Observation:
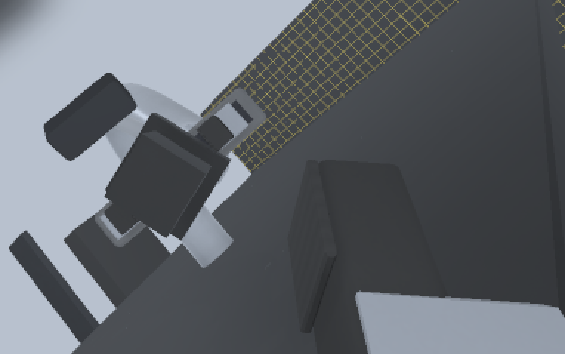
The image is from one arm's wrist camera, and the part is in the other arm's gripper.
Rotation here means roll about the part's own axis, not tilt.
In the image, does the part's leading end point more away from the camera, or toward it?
toward
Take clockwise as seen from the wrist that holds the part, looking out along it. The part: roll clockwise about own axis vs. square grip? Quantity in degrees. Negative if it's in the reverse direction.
17
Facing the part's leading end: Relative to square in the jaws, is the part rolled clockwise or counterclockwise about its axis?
counterclockwise
